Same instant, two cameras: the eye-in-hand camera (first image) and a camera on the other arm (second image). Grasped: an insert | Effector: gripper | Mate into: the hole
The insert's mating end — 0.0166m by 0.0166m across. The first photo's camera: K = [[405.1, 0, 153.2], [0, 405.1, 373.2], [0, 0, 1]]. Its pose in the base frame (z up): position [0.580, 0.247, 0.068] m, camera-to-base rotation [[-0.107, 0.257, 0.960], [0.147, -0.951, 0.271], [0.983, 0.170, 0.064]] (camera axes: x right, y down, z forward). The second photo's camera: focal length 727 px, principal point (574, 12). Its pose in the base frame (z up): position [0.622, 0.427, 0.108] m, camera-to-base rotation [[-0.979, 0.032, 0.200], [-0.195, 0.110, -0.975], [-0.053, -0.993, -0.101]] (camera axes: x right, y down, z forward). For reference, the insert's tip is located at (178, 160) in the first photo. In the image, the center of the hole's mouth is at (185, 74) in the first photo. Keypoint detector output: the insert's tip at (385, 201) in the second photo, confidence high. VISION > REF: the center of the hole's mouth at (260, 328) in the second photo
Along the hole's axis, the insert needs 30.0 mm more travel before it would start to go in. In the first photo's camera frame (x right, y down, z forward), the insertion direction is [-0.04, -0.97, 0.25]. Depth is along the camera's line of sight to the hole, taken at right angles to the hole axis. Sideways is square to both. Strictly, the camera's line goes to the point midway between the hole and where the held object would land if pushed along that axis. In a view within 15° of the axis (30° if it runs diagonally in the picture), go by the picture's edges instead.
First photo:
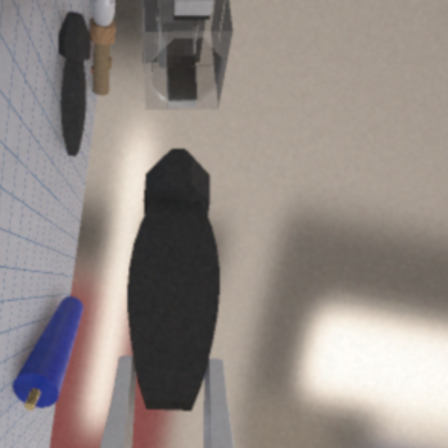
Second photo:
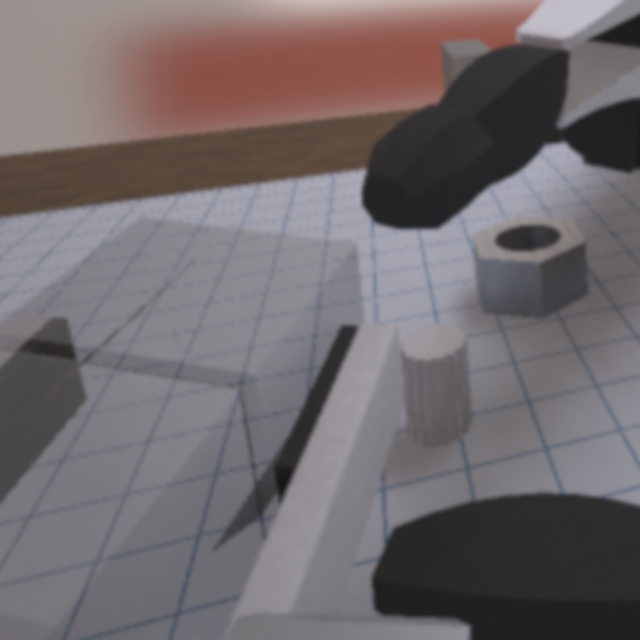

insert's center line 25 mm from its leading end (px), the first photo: (175, 231)
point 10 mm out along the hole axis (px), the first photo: (187, 101)
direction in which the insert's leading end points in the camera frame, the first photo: [0.05, -0.92, 0.40]
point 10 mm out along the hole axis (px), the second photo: (311, 267)
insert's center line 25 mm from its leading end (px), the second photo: (466, 139)
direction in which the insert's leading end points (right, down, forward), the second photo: [-0.33, 0.19, -0.93]
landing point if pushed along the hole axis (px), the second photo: (262, 357)
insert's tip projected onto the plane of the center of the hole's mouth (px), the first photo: (172, 75)

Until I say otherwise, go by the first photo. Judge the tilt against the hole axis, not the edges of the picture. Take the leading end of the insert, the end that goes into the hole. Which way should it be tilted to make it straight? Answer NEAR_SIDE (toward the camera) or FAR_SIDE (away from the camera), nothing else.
NEAR_SIDE

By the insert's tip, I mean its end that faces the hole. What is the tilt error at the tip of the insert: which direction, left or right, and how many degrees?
Right, 4°

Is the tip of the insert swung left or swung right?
It's swung right.

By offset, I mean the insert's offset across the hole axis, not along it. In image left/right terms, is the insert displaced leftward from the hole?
Yes
